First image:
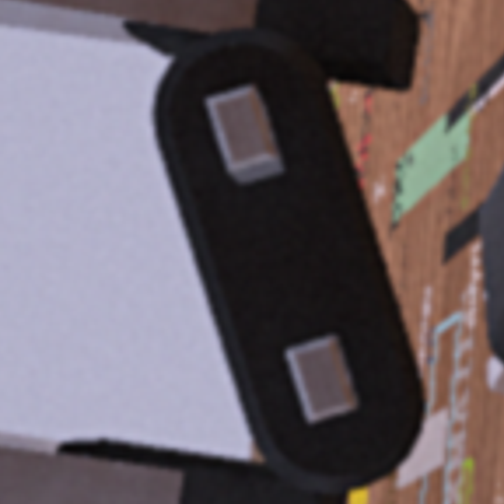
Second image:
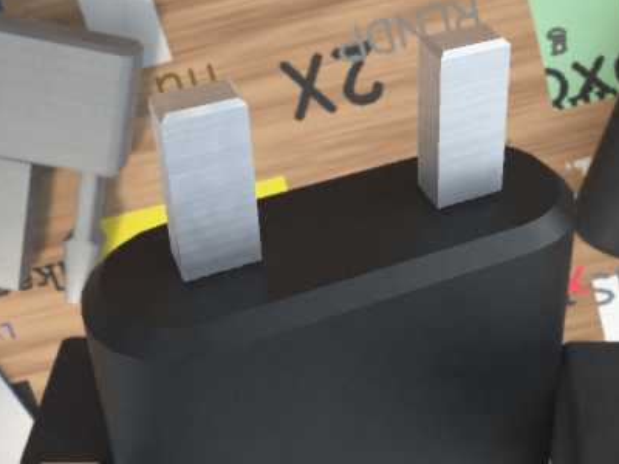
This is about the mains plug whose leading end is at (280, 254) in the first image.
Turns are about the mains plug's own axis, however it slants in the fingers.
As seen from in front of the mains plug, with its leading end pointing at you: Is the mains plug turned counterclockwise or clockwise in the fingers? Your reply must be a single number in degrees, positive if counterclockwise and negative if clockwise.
+26

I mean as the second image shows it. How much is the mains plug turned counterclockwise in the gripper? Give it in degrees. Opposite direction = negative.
+26

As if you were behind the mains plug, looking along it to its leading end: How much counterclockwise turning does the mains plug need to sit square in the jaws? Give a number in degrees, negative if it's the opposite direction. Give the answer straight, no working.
+26

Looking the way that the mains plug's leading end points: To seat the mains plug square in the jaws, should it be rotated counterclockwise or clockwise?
Counterclockwise
